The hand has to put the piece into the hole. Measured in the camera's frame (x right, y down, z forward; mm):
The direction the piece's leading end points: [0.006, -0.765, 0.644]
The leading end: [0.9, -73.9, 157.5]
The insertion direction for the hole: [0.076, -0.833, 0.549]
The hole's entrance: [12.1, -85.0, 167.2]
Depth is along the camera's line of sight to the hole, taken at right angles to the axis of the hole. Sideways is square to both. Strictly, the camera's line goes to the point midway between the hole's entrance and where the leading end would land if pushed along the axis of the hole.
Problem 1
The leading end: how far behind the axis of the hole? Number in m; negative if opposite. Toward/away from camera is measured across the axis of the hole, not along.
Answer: -0.001

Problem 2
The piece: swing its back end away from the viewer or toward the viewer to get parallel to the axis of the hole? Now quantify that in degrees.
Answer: away, 7°

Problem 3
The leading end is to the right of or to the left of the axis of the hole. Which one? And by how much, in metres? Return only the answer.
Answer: left, 0.010 m

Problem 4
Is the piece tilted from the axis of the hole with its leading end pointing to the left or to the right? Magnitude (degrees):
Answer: left, 4°
